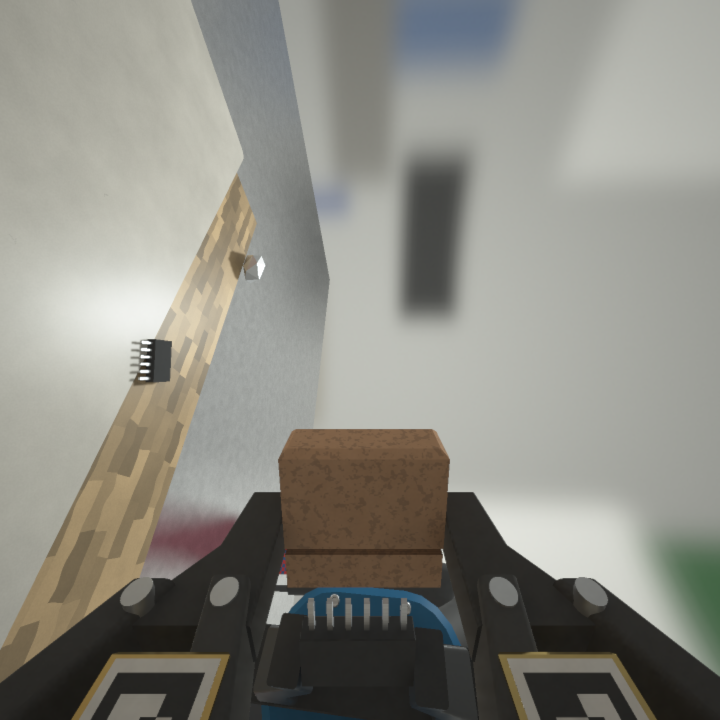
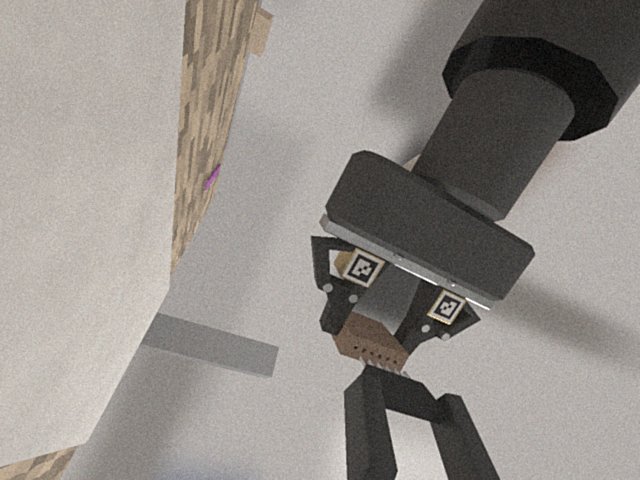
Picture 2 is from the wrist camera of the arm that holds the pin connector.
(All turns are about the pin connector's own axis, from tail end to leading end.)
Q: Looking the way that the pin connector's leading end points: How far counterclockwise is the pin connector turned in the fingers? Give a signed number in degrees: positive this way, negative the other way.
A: -6

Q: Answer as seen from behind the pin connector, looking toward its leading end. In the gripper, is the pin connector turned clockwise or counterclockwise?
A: Clockwise

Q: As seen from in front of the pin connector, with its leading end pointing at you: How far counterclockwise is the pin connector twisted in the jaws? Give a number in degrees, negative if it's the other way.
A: 6

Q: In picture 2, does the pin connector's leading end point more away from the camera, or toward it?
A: Away

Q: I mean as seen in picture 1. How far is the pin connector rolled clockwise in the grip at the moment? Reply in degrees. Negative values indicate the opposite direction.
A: -6
